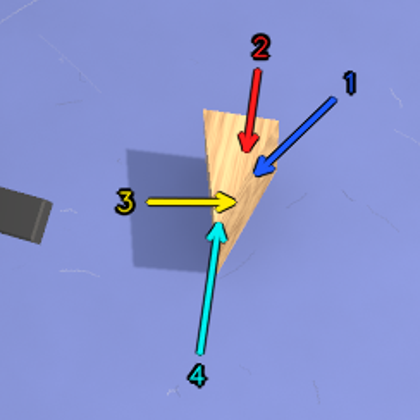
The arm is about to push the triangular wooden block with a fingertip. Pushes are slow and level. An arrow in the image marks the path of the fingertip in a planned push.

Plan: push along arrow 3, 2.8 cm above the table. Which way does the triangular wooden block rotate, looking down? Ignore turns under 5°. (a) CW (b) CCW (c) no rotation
b

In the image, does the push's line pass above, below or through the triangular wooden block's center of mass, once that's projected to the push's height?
Below it

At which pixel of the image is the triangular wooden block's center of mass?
(233, 176)
